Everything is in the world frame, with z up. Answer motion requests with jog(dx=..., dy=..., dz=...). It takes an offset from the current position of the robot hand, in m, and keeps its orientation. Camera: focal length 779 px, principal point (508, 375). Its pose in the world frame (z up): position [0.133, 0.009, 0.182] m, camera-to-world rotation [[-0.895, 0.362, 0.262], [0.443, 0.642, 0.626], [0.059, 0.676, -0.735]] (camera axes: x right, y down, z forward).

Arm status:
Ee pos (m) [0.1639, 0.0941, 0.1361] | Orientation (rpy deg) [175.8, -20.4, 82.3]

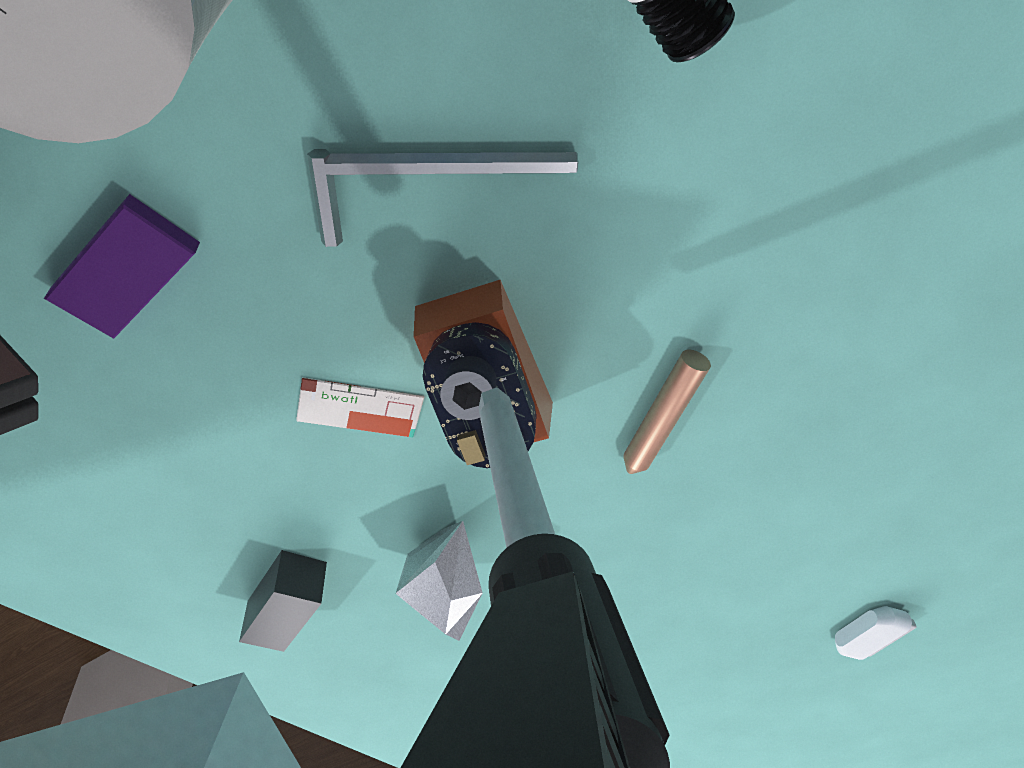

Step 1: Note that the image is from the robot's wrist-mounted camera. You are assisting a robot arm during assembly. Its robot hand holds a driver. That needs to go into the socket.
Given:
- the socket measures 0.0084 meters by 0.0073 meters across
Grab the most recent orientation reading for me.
[175.8, -20.4, 82.3]
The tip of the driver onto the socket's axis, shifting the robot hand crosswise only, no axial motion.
jog(dx=0.0095, dy=0.0006, dz=0.0007)
